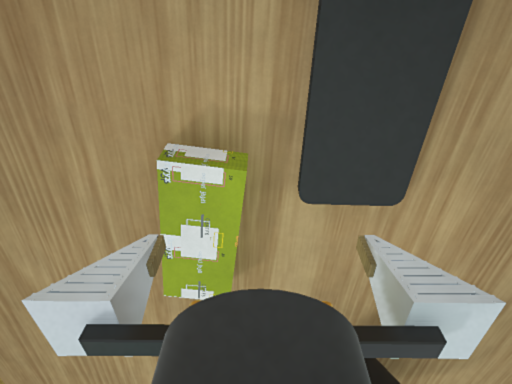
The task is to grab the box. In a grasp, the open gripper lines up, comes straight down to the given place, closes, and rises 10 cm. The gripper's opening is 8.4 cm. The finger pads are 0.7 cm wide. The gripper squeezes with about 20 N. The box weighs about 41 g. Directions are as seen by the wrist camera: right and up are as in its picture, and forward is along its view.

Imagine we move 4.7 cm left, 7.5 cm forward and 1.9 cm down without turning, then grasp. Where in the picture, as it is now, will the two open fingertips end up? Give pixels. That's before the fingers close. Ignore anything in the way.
(129, 250) and (251, 250)

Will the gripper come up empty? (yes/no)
yes

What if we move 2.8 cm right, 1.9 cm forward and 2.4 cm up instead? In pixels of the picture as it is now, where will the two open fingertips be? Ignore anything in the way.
(233, 187) and (400, 187)

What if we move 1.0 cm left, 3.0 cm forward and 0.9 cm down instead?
(163, 249) and (319, 249)

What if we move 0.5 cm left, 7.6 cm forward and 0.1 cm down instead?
(191, 223) and (313, 223)

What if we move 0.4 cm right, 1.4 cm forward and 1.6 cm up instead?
(182, 202) and (355, 202)

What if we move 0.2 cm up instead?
(165, 237) and (356, 237)

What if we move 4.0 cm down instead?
(165, 330) and (356, 331)

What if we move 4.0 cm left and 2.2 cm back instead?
(38, 250) and (267, 250)

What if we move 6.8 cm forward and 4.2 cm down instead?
(196, 286) and (322, 287)
